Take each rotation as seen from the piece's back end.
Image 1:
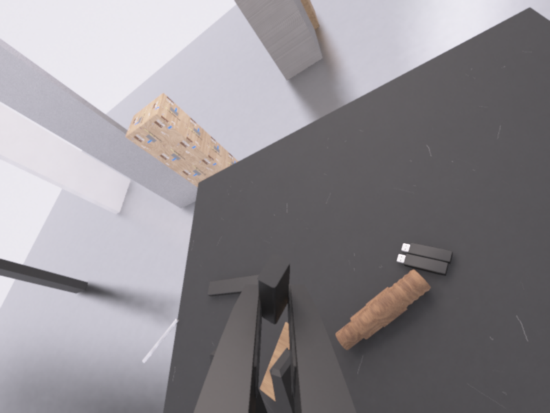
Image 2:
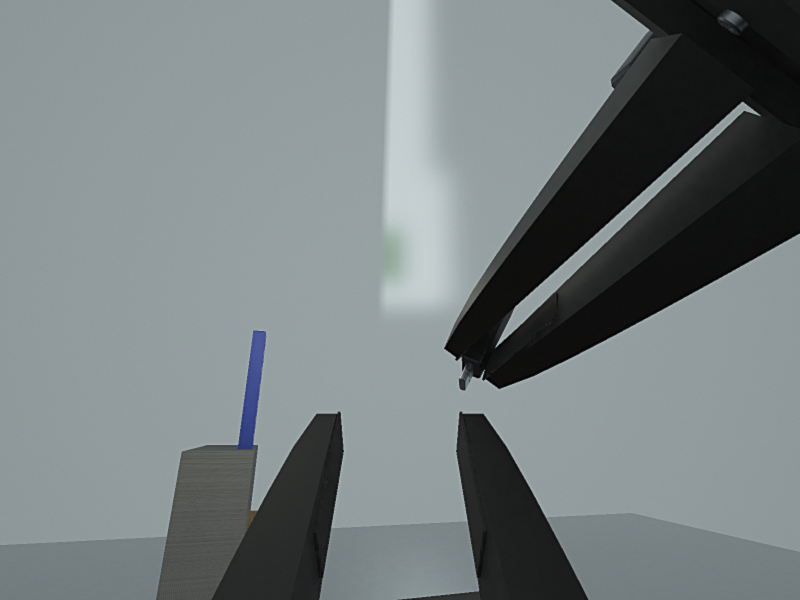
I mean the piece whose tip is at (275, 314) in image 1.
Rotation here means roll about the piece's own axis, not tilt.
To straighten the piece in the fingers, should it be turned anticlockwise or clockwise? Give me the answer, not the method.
anticlockwise
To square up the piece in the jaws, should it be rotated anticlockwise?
yes
